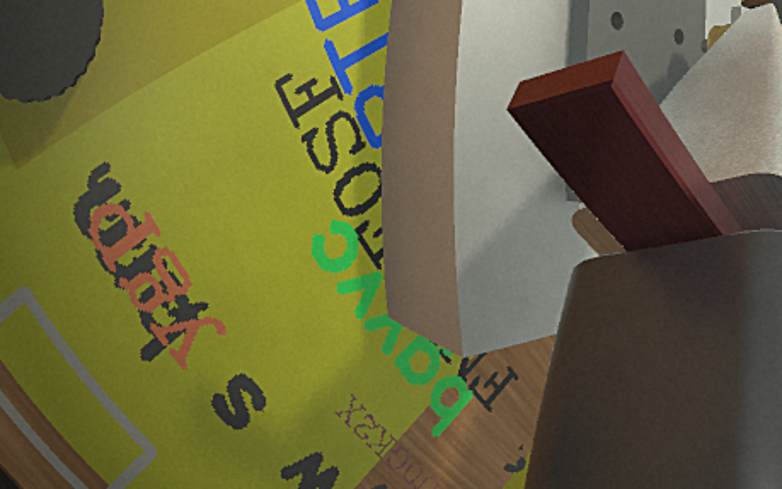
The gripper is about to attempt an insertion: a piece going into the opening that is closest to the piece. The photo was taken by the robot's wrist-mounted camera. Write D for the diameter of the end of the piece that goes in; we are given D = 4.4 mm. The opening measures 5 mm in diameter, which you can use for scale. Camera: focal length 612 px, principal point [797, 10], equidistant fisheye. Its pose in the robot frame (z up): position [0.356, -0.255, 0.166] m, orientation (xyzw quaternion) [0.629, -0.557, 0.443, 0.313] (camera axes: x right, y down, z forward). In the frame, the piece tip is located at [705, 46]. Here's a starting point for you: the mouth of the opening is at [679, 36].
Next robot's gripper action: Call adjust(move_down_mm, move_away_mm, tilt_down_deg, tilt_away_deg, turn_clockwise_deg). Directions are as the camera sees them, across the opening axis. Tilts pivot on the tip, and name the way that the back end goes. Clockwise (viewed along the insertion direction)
adjust(-3.5, -1.3, 0, 2, 0)
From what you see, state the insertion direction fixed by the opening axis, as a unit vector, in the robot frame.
[0.00, 0.00, -1.00]
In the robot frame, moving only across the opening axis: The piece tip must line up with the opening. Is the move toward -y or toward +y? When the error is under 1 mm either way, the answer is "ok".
+y
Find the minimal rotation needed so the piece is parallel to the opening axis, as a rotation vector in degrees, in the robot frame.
[2, 1, 0]
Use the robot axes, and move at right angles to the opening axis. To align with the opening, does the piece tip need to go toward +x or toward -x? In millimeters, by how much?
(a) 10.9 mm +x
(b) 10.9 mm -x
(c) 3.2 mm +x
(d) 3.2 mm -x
c
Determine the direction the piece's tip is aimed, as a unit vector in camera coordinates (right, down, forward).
[-0.89, 0.09, 0.45]
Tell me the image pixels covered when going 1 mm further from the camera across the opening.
1.9
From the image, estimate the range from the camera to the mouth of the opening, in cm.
18.4 cm
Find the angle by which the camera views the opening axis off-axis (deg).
54
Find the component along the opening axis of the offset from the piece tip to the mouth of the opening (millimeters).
8.2
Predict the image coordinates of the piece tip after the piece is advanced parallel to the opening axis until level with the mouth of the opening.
[682, 48]
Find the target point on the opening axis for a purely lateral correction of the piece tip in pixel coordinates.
[701, 34]
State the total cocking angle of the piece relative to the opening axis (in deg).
2
